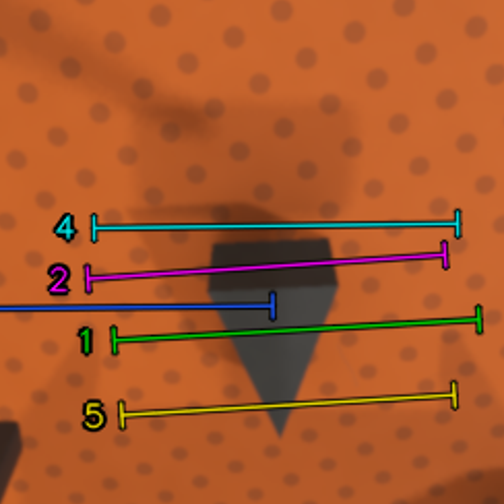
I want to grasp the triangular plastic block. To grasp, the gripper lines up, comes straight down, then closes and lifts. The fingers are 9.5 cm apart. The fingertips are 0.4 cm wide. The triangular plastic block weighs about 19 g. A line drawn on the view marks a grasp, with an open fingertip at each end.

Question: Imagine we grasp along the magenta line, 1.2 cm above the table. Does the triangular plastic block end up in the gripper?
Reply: Yes.
